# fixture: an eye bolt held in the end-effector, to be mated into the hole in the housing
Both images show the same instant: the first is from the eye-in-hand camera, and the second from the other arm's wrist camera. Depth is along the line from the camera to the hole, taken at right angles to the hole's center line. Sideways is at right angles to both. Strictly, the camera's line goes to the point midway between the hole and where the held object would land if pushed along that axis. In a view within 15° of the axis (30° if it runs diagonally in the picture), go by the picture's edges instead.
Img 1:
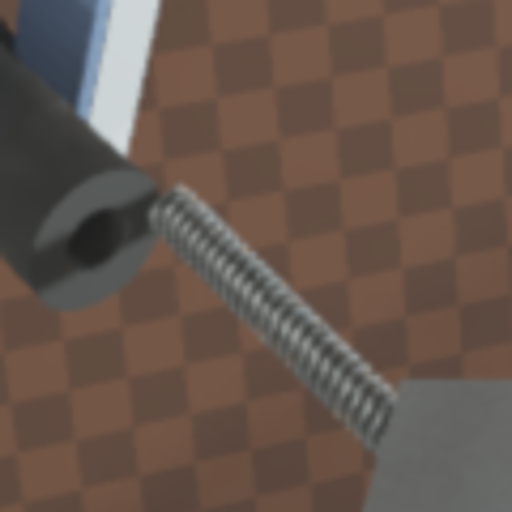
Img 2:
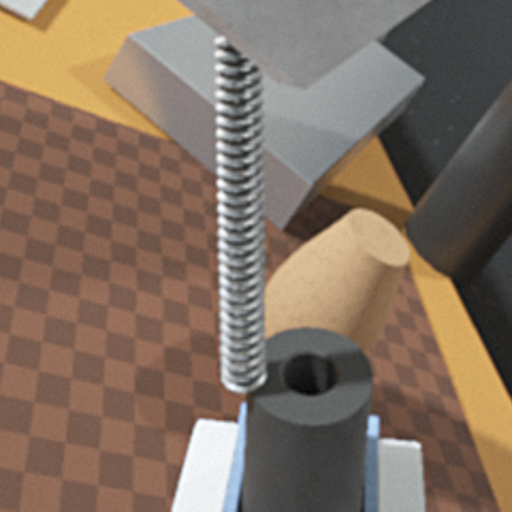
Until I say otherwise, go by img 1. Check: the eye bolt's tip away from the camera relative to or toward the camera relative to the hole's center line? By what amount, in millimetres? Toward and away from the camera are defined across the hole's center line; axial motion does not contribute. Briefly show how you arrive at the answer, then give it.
Img 1: tip at (168, 206), hole at (97, 240)
Img 2: tip at (243, 378), hole at (309, 372)
Let g be the gap along the axis, d the offset away from img 1's camera, and s the offset downward in img 1
s ≈ -5.2 mm
In img 1 it looks 2.3 mm out along the axis: 0.73 g + 0.69 d + 0.02 s = 2.3
In img 2 it looks -5.8 mm across the axis (right is positive): -0.72 d + 0.69 s = -5.8
Solving: g = 0.4 mm, d = 3.1 mm
So: Away, 3.1 mm
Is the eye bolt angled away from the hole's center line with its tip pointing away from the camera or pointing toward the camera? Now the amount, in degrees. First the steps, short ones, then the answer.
Tip at (168, 206)
20 mm back along its center line: (329, 368)
If it were straight, that would be at (323, 349)
The difference has a component of 17.4 px away from the camera
At about 8.59 px/mm, that's 17.4 / 8.59 = 2.0 mm
Its rear end leans asin(2.0 / 20) = 6° that way, so its tip points toward the camera
So: Toward, 6°
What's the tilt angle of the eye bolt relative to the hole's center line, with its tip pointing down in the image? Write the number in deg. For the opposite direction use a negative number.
-2
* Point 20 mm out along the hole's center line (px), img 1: (250, 390)
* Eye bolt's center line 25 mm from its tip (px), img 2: (240, 113)
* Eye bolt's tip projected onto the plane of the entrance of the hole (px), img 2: (243, 381)
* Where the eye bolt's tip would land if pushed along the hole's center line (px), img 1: (166, 204)
